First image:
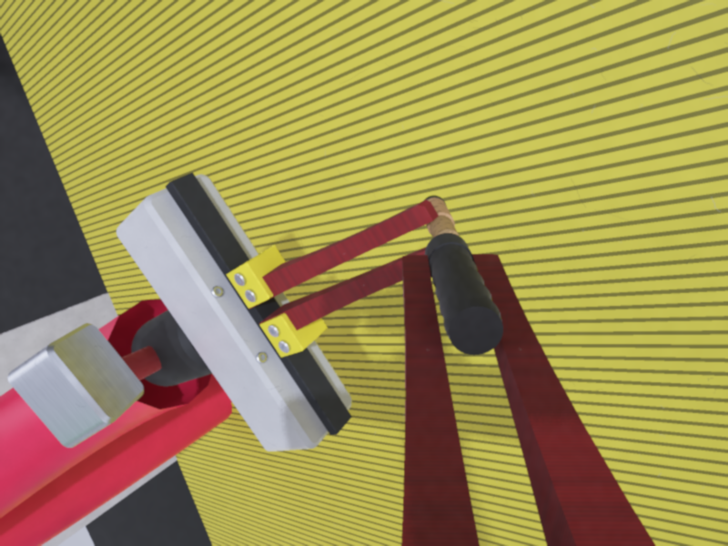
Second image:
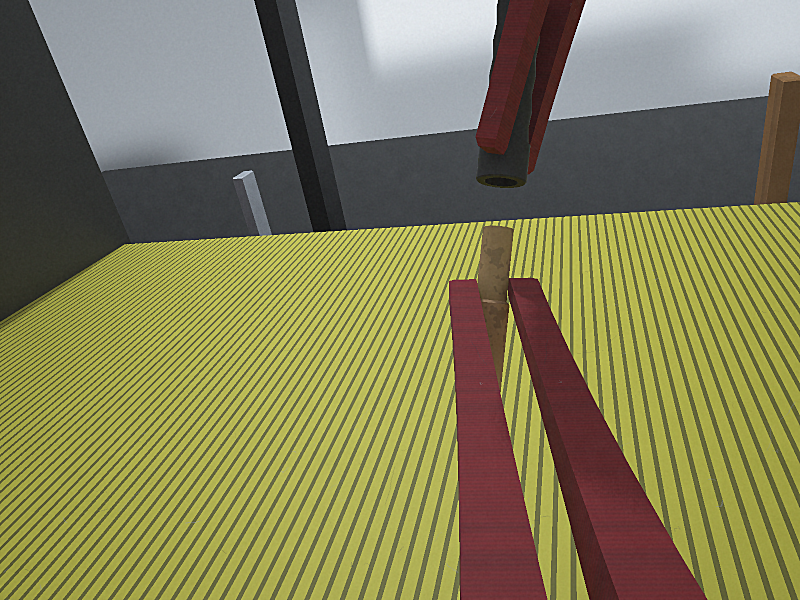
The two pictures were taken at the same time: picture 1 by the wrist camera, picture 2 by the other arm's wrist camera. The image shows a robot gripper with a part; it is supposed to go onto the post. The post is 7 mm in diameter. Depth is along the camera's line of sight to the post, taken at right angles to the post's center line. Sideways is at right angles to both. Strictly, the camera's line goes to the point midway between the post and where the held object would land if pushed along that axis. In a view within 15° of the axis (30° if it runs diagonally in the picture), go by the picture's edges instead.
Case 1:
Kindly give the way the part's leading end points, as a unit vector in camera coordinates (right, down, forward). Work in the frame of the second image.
[-0.11, 0.99, -0.03]
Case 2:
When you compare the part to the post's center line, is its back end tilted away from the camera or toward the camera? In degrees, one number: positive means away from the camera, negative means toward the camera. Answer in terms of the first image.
0
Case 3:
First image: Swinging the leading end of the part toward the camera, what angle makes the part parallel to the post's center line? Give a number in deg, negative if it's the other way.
0
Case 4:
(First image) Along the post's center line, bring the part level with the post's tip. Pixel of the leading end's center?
[442, 242]
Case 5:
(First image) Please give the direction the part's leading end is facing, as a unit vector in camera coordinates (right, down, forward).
[0.03, -0.35, 0.94]
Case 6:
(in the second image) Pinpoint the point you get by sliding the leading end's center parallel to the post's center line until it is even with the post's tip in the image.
[496, 227]
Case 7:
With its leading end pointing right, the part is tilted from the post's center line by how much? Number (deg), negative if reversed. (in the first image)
0
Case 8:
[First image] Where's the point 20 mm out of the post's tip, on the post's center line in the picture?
[457, 265]
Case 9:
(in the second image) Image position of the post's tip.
[498, 228]
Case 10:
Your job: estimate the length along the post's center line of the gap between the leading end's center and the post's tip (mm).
10.4
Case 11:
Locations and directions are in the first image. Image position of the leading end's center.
[446, 253]
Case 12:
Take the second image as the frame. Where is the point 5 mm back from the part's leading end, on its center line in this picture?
[503, 160]
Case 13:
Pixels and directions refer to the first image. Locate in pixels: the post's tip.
[447, 241]
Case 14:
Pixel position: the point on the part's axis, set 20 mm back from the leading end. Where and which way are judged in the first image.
[457, 281]
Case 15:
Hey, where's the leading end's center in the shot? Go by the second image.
[500, 182]
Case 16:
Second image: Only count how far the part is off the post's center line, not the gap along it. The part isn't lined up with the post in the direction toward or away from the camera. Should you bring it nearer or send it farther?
Farther
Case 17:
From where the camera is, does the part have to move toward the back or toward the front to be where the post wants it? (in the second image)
back
